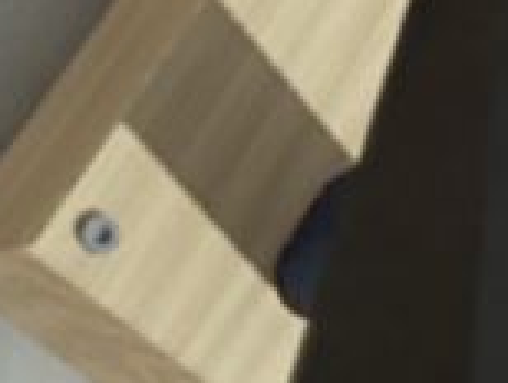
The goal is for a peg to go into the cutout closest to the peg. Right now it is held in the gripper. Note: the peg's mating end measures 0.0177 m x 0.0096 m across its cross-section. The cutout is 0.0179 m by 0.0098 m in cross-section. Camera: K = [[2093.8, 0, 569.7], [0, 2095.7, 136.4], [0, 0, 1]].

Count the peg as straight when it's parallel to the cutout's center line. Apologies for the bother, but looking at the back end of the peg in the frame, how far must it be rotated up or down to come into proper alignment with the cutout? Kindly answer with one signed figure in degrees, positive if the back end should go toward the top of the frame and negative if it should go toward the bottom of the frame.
-5°
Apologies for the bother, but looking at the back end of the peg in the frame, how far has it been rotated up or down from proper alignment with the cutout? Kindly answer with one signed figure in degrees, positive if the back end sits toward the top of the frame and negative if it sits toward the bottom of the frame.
+5°
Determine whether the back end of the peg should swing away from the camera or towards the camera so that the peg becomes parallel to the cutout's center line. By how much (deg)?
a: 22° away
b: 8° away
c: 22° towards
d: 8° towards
b
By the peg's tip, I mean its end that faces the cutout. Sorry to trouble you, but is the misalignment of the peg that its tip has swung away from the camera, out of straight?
Yes
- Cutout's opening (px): (332, 247)
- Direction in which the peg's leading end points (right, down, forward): [-0.42, 0.18, 0.89]
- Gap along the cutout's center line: 4 mm
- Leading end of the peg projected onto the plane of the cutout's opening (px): (327, 242)
